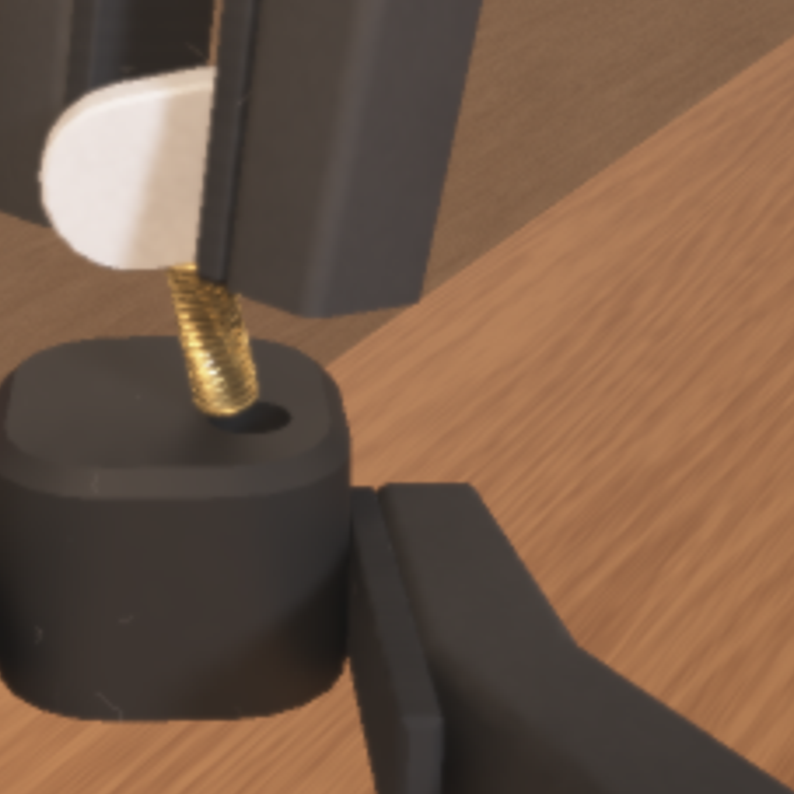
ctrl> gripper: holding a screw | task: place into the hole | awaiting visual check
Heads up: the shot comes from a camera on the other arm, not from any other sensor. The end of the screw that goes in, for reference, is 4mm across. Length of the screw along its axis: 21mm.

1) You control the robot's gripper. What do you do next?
Swing the screw's back end 10° right and 9° farther from the camera, pivoting on its leading end. Move the screw 1.4 mm right and 1.5 mm closer to the camera. Then push it straight in.
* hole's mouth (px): [249, 417]
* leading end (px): [227, 398]
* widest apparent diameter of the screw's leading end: 65 px
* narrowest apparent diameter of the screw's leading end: 34 px
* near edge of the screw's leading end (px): [227, 416]
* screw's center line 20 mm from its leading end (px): [162, 101]
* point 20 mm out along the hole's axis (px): [250, 93]
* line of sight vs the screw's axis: 58°
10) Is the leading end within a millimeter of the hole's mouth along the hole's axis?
yes
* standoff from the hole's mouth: 0.6 mm
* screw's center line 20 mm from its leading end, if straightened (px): [226, 77]
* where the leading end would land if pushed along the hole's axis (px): [227, 407]
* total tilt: 14°
